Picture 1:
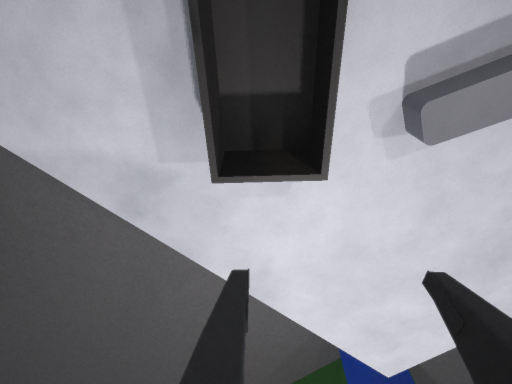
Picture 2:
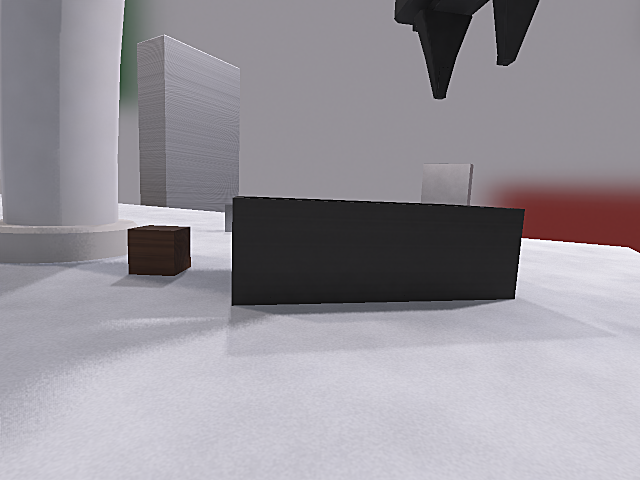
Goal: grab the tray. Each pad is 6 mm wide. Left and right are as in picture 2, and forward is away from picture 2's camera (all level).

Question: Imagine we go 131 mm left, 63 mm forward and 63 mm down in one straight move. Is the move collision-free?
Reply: Yes.
